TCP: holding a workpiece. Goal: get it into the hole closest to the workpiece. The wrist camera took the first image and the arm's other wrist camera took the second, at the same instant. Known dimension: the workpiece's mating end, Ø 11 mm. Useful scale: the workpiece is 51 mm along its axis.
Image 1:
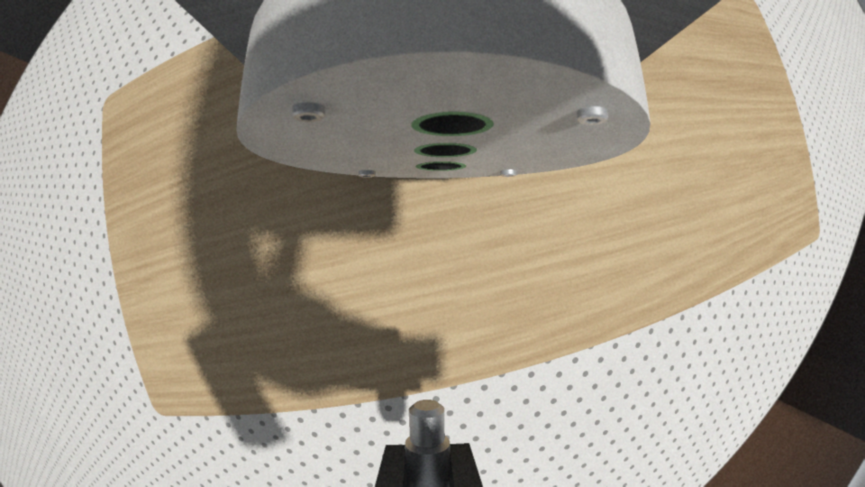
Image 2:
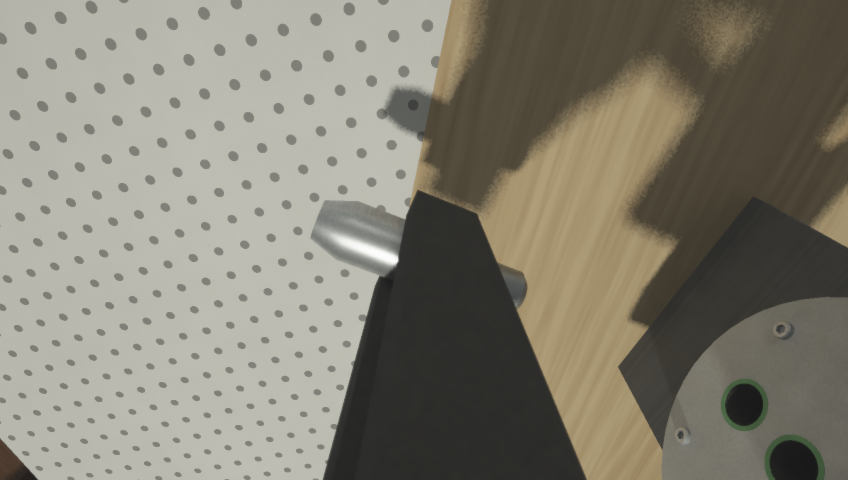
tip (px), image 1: (426, 404)
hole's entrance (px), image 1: (441, 166)
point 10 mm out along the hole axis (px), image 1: (441, 202)
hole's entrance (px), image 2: (743, 404)
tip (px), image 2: (519, 294)
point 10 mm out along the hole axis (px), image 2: (712, 392)
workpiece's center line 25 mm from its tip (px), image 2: (424, 259)
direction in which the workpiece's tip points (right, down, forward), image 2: [0.92, 0.35, 0.17]
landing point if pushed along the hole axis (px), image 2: (749, 386)
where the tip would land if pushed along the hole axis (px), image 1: (424, 168)

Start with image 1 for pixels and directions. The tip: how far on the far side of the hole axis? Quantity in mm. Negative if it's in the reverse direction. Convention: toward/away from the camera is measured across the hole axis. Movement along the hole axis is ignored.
2.2

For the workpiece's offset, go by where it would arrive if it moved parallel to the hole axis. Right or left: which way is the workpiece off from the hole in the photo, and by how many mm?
Left, 4.5 mm

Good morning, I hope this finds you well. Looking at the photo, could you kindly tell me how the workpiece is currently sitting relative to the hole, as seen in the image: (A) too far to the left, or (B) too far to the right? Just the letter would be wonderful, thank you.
A
